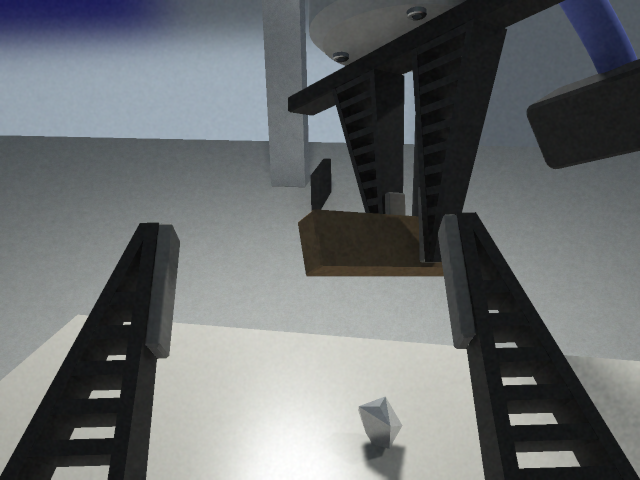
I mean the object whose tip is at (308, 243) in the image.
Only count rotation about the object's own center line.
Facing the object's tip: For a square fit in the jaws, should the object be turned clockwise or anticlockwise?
clockwise
